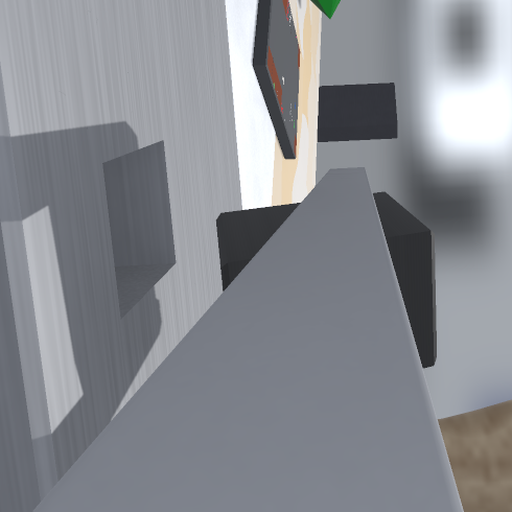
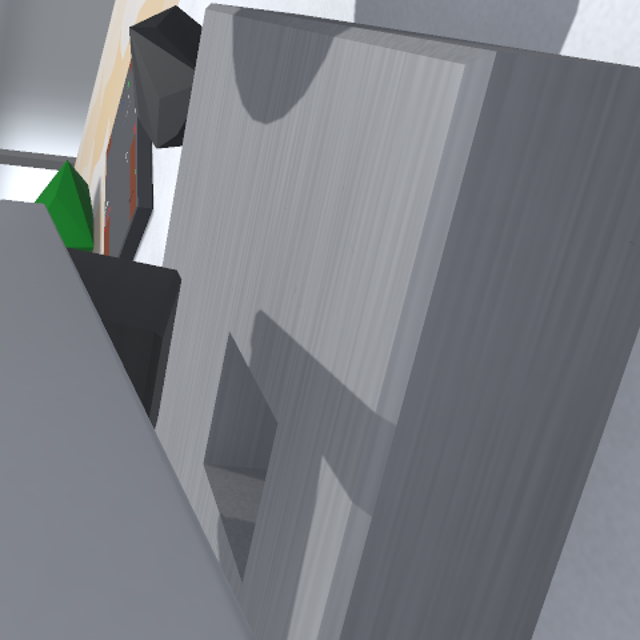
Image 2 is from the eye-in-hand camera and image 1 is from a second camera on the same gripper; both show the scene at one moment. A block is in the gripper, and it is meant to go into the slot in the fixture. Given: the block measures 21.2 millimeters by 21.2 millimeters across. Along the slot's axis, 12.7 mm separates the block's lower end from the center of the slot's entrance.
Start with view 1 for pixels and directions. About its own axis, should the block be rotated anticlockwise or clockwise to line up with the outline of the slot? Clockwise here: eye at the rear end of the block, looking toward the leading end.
clockwise

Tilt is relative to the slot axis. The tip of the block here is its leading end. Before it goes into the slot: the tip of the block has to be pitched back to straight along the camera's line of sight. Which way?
Away from the lens

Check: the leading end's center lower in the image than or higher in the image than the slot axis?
lower

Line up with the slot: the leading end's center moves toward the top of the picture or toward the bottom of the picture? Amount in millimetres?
up, 13 mm

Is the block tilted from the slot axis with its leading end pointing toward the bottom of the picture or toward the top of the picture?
down

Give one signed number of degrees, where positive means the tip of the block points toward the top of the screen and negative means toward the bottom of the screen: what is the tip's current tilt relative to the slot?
-6

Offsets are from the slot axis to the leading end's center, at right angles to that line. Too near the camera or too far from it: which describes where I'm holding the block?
Too near the camera.

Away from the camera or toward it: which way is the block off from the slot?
toward
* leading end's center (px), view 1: (224, 304)
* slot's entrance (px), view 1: (144, 220)
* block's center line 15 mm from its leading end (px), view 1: (325, 286)
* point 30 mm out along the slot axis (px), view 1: (340, 209)
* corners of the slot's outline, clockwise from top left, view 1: (102, 163), (163, 139), (176, 263), (120, 319)
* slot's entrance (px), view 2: (235, 446)
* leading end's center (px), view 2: (160, 383)
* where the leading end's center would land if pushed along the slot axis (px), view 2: (266, 393)
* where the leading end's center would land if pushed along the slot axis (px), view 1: (136, 309)

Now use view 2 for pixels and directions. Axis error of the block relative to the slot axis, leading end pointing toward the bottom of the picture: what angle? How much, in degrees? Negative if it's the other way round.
9

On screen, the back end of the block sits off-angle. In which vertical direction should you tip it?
Down

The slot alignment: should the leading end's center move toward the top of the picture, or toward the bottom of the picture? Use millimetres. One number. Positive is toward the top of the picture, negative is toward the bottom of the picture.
-7

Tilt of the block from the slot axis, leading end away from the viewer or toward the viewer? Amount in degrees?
toward, 15 degrees

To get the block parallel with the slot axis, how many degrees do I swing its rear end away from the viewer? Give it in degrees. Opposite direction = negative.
-15
